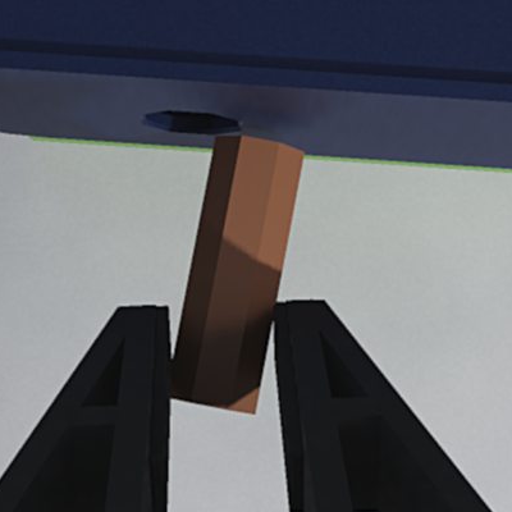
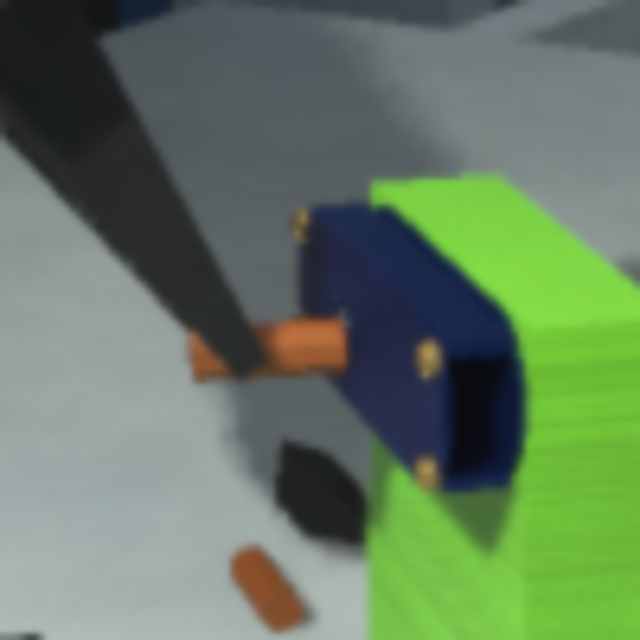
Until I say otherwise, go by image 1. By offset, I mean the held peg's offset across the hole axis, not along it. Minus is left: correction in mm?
-8.0 mm
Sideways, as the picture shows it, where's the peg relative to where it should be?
Too far right
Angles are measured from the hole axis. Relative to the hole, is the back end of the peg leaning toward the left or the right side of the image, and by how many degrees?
Toward the left side, 7 degrees
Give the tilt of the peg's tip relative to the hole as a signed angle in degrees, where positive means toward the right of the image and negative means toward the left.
+7°
